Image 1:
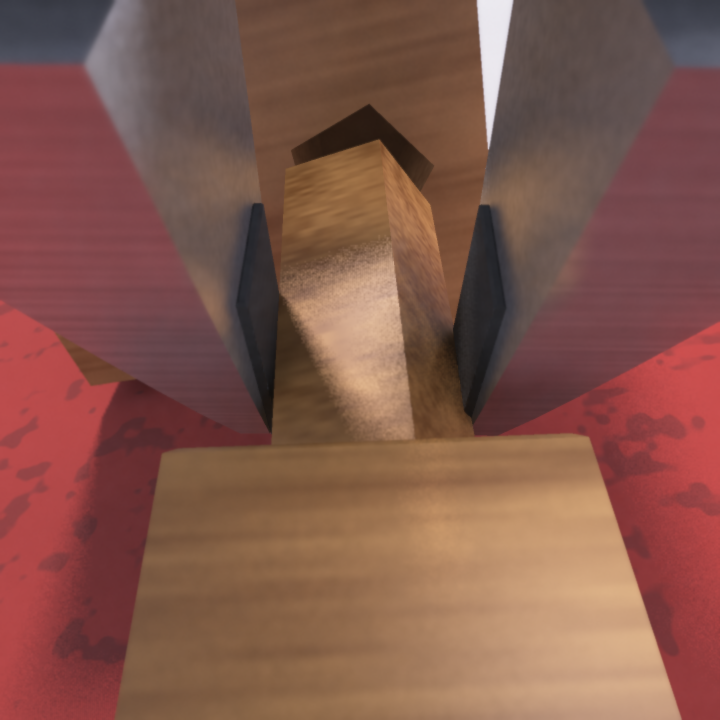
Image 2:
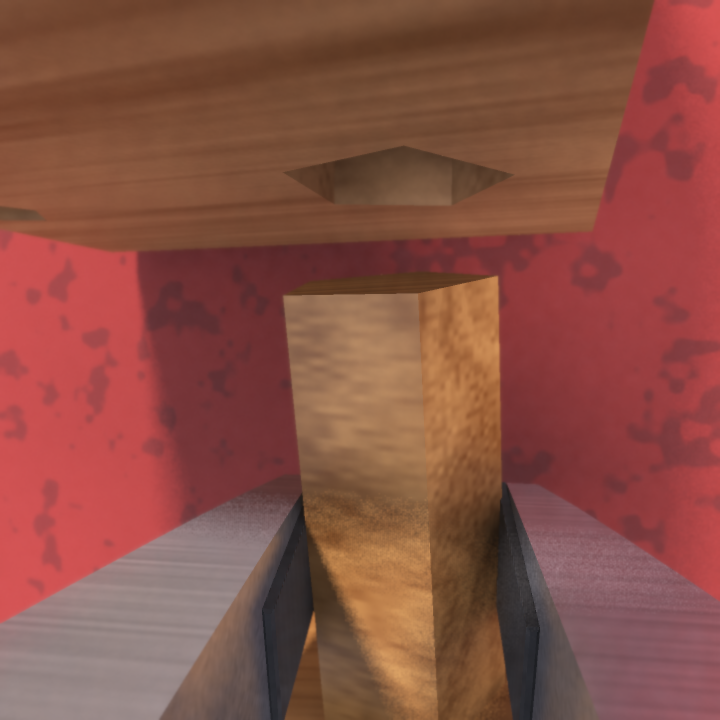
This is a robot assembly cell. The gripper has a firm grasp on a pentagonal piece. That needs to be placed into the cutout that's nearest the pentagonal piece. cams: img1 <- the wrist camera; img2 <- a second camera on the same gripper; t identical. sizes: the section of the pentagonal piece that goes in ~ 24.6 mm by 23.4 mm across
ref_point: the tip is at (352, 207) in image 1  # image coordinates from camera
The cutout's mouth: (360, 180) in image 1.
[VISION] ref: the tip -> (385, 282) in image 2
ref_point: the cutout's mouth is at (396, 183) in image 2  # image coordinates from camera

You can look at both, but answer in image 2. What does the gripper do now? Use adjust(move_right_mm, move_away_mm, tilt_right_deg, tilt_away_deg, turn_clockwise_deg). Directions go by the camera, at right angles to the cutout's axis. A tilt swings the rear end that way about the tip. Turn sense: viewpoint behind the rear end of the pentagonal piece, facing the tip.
adjust(1.1, 0.3, -4, -12, -12)
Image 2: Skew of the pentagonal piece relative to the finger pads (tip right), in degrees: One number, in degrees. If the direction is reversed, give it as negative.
-3
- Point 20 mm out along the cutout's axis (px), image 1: (359, 233)
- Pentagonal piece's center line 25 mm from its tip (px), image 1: (360, 318)
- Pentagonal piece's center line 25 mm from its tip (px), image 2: (397, 479)
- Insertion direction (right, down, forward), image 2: [0.01, -1.00, -0.03]
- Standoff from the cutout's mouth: 11.6 mm
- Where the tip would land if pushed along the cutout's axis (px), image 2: (386, 182)
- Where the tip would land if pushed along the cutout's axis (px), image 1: (354, 178)
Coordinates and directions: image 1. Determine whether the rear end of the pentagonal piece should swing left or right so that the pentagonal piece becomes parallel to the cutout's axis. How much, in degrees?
4° left
